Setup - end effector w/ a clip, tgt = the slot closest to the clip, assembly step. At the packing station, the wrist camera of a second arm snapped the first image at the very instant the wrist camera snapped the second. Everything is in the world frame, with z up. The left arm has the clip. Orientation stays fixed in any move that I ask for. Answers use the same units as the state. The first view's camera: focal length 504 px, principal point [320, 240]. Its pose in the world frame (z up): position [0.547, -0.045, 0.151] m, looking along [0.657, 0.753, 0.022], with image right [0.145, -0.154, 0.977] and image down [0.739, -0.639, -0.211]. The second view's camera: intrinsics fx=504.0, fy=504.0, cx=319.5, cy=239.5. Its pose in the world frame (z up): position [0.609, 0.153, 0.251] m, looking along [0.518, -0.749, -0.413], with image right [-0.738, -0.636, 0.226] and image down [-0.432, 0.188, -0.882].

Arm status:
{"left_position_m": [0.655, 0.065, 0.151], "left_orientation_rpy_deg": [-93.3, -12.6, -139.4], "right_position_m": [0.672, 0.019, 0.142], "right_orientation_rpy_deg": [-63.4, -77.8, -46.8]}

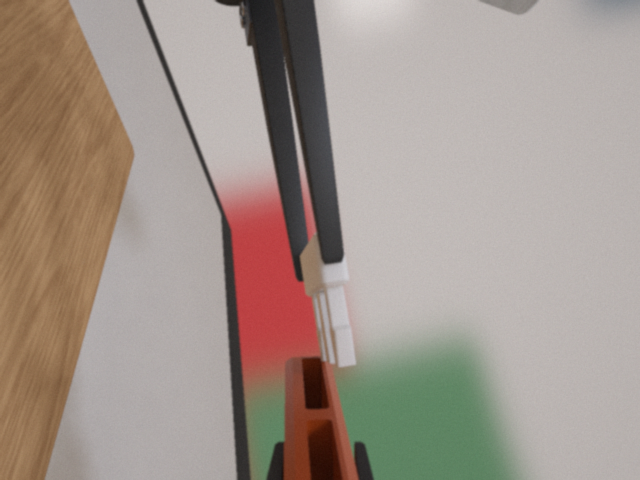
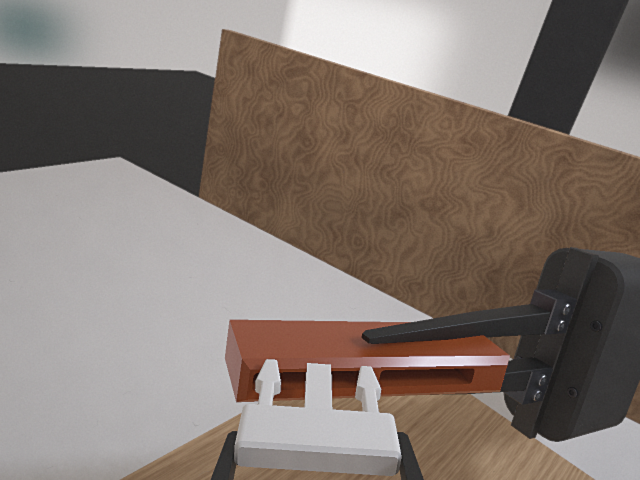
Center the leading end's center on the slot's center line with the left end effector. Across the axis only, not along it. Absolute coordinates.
[0.654, 0.066, 0.144]
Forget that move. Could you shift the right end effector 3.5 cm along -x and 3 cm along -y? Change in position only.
[-0.035, -0.030, 0.000]
